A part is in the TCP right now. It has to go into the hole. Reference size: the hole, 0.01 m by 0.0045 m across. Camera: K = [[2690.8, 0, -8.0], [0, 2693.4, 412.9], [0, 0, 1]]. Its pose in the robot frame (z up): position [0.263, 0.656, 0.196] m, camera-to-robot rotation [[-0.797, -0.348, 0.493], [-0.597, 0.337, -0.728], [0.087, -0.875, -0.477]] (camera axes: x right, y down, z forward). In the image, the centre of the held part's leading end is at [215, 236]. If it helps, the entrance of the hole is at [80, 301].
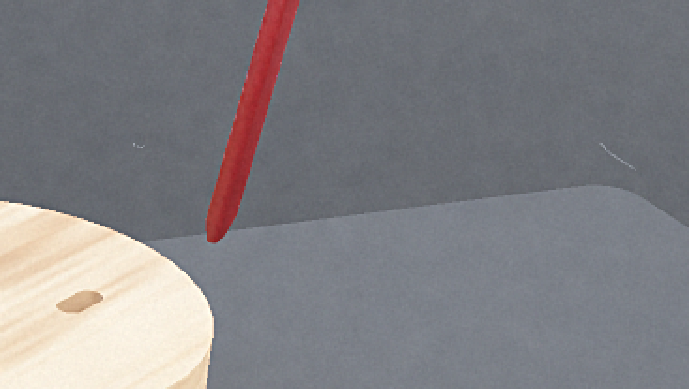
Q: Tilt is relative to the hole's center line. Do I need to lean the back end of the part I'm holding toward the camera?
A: No.
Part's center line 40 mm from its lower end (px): [277, 20]

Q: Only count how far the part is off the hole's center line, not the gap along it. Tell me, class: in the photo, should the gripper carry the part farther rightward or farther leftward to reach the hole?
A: It should carry it farther leftward.

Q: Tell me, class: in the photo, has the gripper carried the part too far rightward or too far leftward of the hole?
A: It has carried it too far rightward.

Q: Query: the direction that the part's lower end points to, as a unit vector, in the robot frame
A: [0.14, 0.01, -0.99]
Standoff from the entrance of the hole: 7.2 mm

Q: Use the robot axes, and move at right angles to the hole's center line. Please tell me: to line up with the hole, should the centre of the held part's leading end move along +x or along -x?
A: +x

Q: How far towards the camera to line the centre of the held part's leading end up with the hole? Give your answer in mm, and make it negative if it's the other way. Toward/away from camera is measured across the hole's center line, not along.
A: +16.1

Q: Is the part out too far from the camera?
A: Yes
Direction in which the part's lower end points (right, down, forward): [-0.20, 0.82, 0.54]
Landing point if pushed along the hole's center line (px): [210, 275]

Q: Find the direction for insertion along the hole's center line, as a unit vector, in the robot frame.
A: [0.00, 0.00, -1.00]

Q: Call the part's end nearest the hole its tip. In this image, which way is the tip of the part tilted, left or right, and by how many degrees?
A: Left, 7 degrees
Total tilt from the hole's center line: 8 deg
